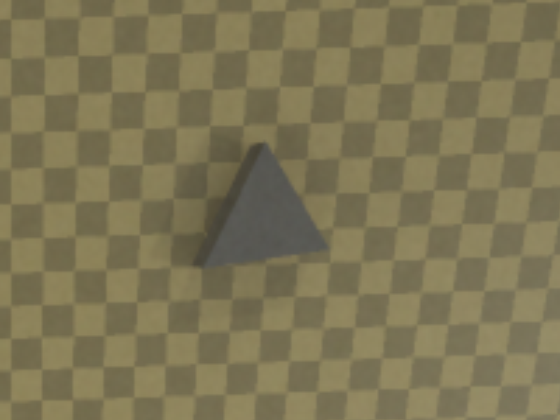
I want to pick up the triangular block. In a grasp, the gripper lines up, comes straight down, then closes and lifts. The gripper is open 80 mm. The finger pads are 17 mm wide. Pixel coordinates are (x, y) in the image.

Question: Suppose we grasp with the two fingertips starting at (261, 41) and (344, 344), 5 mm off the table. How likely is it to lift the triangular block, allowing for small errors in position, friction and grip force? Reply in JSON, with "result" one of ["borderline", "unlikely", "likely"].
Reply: {"result": "borderline"}
